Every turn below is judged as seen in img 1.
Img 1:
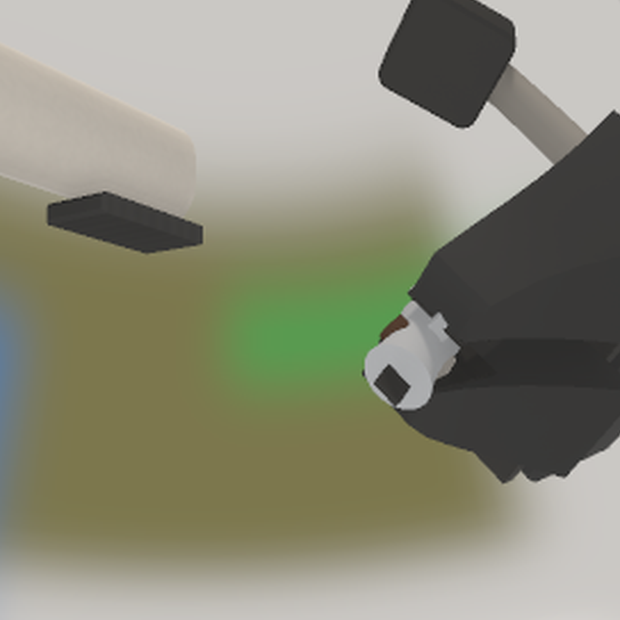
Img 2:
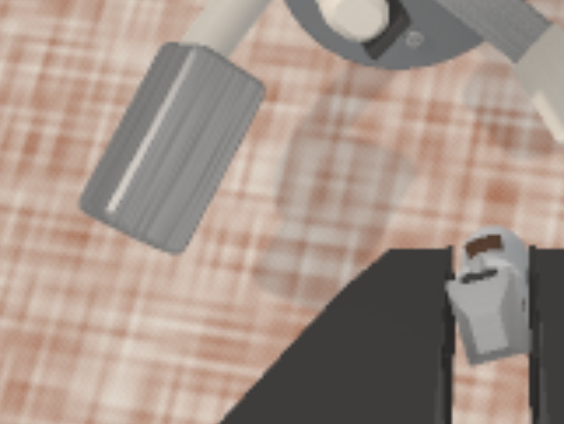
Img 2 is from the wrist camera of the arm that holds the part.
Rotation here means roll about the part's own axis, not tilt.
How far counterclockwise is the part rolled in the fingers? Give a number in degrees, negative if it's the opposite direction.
-15
